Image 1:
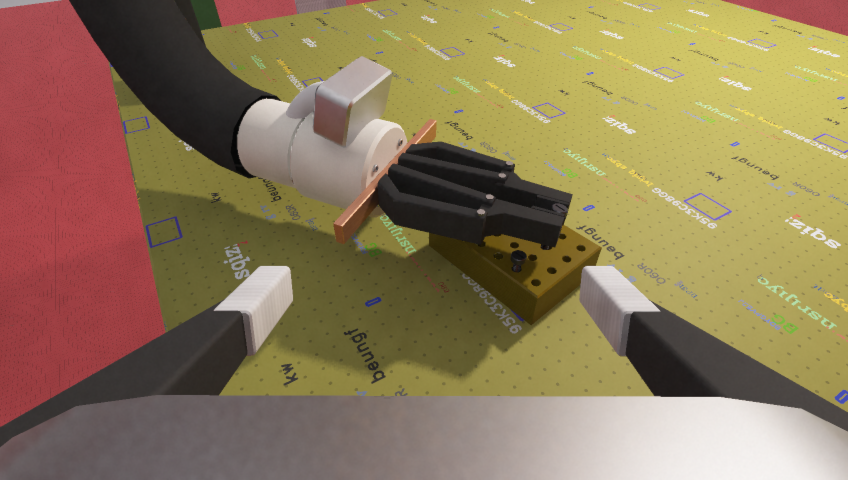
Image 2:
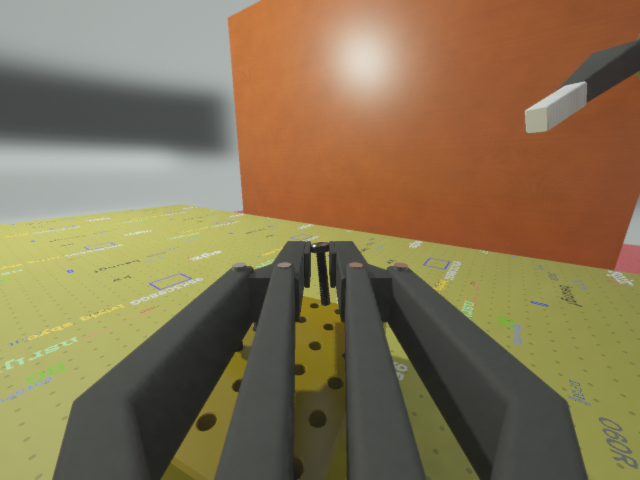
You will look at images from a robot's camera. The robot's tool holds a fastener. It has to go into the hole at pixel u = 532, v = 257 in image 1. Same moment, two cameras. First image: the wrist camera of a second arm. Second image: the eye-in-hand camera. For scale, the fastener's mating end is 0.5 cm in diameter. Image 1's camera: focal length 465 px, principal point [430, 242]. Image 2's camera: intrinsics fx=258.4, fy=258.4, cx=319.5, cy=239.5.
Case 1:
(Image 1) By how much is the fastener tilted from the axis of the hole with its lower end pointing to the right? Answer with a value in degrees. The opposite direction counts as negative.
-7
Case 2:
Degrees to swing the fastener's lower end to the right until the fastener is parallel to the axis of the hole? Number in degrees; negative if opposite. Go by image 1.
7
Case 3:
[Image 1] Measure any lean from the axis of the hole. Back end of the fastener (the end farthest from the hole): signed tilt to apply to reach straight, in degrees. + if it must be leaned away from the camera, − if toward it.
-5°
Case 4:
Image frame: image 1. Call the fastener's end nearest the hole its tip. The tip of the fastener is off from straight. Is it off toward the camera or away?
toward
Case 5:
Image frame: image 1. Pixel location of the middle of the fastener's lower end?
[544, 247]
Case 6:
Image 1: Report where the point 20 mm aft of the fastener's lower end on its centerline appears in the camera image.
[554, 222]
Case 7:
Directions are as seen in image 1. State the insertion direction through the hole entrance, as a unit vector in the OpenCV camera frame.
[0.00, 0.73, 0.68]
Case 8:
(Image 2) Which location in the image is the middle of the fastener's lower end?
[325, 304]
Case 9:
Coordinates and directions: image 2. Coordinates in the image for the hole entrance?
[329, 326]
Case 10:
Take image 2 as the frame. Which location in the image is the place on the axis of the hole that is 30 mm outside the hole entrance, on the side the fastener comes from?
[329, 269]
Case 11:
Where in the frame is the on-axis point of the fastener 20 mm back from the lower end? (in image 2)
[321, 265]
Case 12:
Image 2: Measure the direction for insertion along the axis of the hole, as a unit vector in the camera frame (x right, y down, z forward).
[0.00, 0.96, 0.27]
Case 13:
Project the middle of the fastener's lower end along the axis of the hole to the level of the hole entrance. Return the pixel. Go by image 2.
[325, 320]
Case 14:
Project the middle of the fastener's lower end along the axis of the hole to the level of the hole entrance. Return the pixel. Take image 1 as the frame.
[541, 258]
